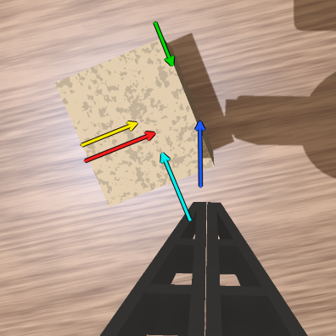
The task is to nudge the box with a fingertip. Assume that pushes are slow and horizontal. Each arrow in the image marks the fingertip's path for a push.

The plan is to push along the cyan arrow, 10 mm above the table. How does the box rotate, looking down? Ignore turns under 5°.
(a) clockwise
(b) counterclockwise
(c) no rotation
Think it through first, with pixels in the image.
The push goes from (189, 219) to (162, 154).
In the image, it goes mostly up.
The center of mass is at (143, 120). Projected to the push's height, it's at (148, 118).
The push's line passes through the center of mass.
Pushing up, through the center of mass, slides it with almost no turn.
Answer: c
